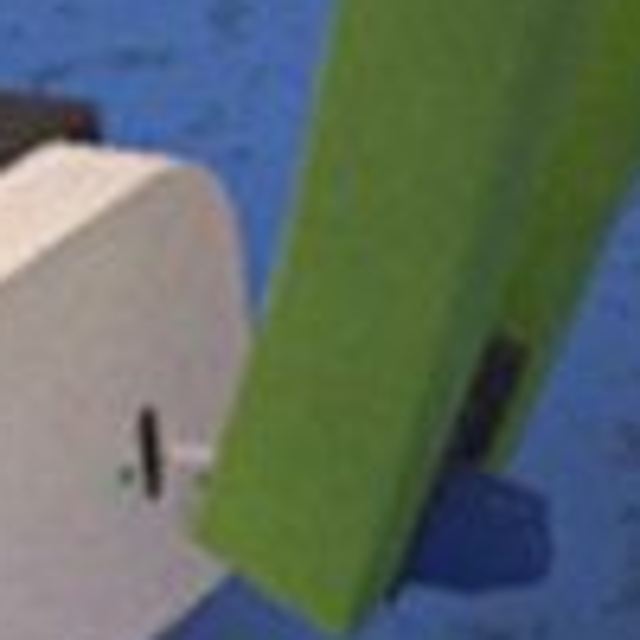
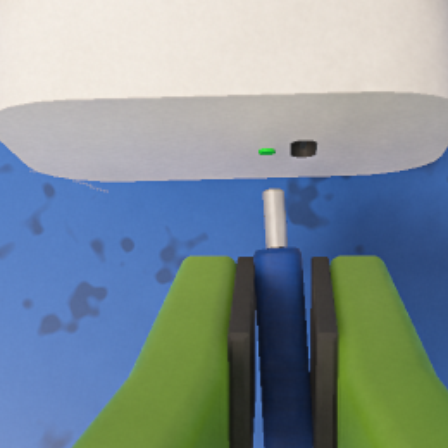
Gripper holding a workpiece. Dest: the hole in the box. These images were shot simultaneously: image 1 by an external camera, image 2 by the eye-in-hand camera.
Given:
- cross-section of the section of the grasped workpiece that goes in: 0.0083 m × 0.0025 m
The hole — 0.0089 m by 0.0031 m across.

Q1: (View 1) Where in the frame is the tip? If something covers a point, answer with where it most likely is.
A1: [180, 487]
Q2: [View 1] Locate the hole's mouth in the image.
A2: [150, 453]
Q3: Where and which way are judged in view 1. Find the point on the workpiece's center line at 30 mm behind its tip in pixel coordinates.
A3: [494, 533]
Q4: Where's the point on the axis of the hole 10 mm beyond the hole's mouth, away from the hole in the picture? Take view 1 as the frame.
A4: [249, 469]
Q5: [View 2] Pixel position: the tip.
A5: [273, 194]
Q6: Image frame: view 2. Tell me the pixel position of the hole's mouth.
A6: [303, 149]
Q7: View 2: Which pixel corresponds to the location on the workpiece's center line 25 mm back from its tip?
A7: [287, 414]
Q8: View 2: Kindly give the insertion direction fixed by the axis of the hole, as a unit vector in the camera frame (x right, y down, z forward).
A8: [-0.03, -0.97, 0.26]
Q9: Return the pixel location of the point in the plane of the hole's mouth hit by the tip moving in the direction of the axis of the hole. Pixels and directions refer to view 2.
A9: [272, 151]
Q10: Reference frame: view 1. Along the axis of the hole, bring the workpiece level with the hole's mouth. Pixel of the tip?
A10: [128, 479]
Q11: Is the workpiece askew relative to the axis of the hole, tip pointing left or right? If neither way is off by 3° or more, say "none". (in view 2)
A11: none
